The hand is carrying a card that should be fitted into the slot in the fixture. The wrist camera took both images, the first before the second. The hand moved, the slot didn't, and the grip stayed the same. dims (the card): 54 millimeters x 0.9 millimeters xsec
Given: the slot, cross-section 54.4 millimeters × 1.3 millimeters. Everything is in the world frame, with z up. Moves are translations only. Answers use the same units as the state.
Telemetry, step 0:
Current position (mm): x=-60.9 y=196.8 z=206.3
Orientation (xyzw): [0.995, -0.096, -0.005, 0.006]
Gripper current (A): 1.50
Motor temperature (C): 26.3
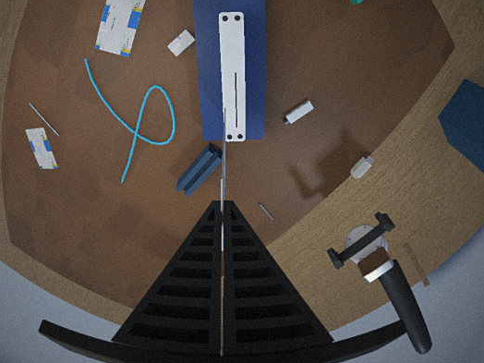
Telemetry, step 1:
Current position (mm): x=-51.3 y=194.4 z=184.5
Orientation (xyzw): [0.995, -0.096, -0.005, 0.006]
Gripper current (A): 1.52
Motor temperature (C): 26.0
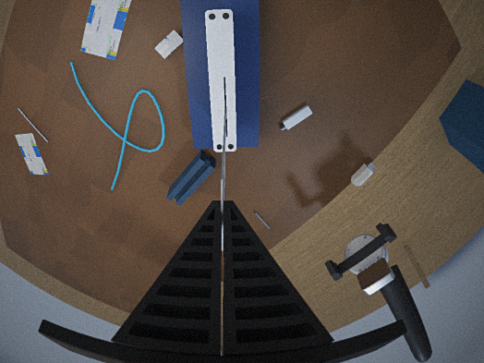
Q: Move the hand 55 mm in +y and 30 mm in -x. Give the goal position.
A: x=-81.3 y=249.4 z=184.5
